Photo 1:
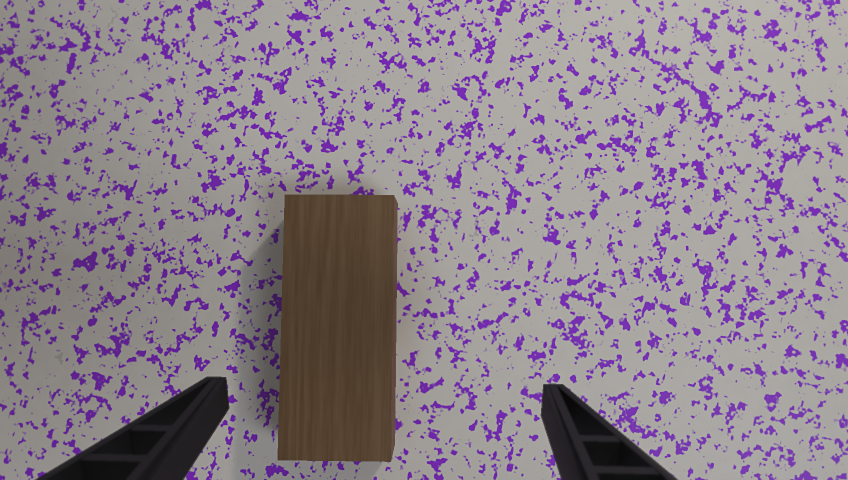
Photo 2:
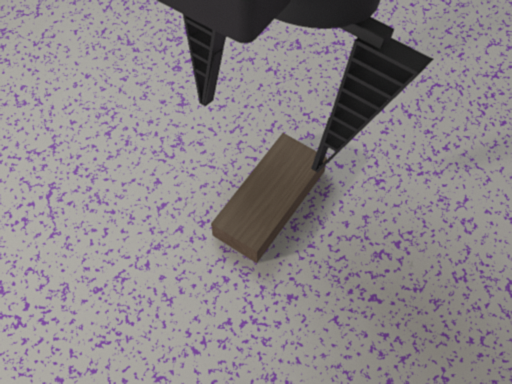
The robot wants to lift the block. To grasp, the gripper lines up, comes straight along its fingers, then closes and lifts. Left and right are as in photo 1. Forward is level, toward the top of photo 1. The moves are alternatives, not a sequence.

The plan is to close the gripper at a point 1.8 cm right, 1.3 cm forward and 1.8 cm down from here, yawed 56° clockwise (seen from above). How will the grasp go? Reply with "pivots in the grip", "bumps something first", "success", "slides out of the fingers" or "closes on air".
closes on air

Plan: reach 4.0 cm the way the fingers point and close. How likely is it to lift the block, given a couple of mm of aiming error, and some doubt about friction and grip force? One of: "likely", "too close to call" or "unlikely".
likely

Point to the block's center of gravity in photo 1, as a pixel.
(341, 323)

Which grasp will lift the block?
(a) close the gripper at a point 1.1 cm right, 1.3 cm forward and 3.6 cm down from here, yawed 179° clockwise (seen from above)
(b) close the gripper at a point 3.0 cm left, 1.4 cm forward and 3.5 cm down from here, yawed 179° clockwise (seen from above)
(b)

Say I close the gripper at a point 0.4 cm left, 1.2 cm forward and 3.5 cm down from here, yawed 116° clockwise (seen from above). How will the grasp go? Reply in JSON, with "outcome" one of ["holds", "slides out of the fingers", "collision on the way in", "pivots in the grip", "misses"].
{"outcome": "collision on the way in"}

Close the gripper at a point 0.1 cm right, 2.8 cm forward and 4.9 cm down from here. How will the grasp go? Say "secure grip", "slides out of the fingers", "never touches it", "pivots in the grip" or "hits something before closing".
hits something before closing

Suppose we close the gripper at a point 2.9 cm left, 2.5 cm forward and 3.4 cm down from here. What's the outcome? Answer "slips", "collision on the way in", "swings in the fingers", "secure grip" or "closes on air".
secure grip

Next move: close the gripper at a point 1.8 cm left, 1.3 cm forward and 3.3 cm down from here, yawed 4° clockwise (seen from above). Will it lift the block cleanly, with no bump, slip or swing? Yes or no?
Yes

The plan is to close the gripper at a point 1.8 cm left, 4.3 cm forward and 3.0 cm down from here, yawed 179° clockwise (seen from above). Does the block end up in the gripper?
Yes.

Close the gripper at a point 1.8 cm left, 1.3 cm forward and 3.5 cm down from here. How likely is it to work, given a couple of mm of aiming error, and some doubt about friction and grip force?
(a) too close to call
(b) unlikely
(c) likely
c

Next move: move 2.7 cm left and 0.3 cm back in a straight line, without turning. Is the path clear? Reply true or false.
true
